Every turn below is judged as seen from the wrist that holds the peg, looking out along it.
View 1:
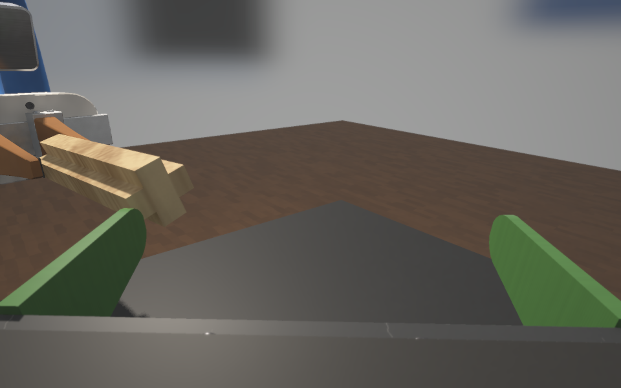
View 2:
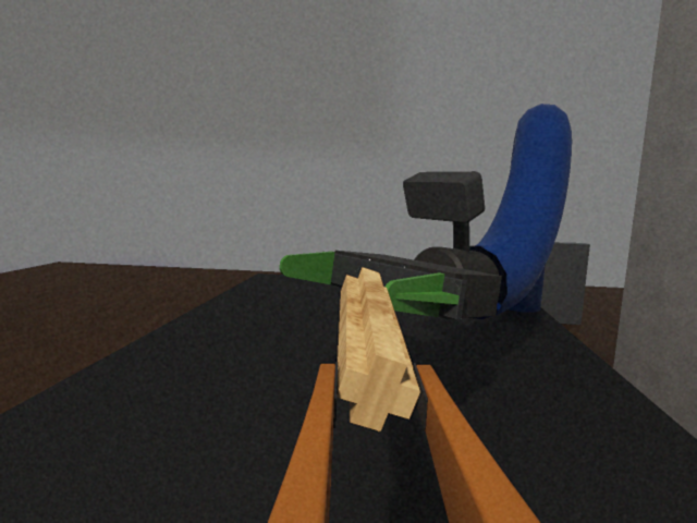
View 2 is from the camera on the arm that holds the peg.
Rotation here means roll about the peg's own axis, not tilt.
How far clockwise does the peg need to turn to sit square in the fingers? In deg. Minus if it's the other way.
-18
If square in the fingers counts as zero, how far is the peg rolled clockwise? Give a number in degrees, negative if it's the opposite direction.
+18
